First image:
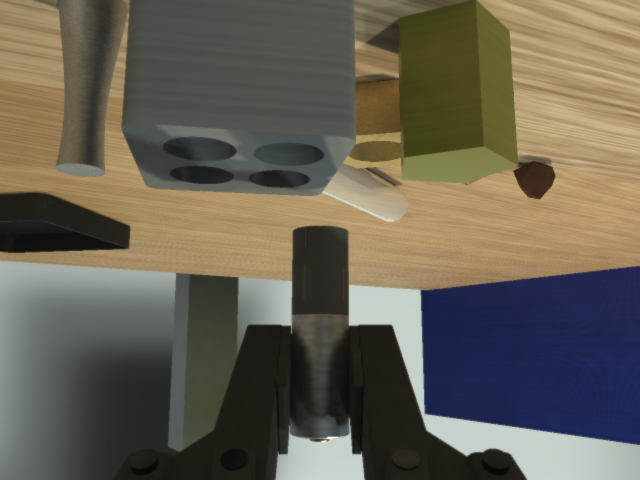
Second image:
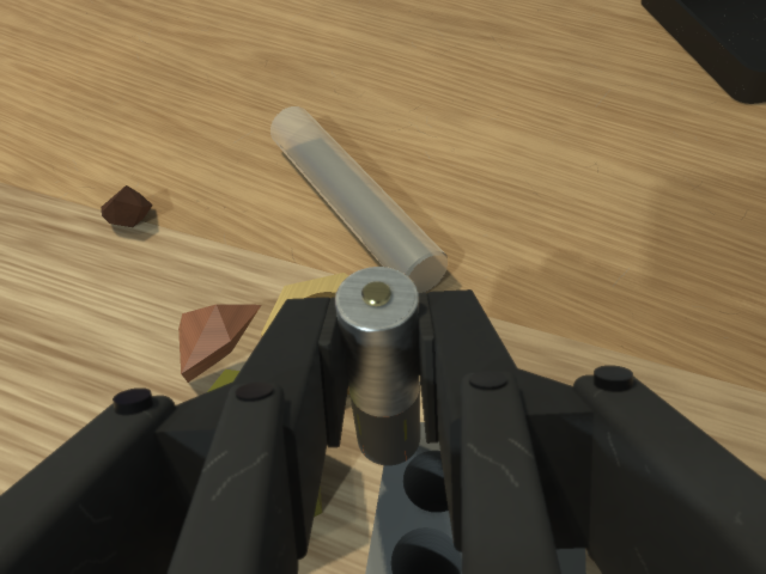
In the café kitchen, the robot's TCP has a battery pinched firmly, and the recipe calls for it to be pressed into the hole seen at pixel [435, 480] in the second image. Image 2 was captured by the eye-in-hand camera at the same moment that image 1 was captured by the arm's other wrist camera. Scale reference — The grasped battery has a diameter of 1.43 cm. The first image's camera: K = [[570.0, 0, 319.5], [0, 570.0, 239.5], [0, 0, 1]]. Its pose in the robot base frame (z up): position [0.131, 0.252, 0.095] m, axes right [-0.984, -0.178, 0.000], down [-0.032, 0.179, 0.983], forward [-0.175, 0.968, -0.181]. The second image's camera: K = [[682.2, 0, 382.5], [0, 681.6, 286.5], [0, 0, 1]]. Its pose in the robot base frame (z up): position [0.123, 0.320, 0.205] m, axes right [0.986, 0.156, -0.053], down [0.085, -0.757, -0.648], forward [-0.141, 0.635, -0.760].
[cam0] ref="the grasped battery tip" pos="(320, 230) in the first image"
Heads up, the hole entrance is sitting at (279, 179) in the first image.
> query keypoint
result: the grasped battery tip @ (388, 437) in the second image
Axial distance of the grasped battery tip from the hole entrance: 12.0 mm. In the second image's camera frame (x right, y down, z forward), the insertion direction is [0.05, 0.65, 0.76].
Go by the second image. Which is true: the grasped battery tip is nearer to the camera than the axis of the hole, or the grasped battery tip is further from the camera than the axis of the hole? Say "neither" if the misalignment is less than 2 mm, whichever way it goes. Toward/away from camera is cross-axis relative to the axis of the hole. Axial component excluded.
Further

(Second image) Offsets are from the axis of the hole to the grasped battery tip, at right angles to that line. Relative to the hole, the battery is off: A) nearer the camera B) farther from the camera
B

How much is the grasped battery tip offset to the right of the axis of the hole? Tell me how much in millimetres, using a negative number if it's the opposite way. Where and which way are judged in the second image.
-10.3

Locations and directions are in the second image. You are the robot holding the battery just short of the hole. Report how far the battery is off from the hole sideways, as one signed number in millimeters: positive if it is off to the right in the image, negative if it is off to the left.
-10.3 mm

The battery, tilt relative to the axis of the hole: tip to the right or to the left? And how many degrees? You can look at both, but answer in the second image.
0.3° left
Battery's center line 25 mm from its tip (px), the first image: (320, 329)
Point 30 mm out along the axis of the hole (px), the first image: (277, 299)
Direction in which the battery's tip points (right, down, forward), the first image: [0.00, -0.98, 0.18]
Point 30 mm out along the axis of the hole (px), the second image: (436, 415)
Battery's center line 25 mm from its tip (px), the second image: (383, 376)
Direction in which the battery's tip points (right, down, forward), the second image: [0.05, 0.65, 0.76]
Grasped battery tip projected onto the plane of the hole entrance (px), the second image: (391, 461)
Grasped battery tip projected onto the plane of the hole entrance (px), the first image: (320, 185)
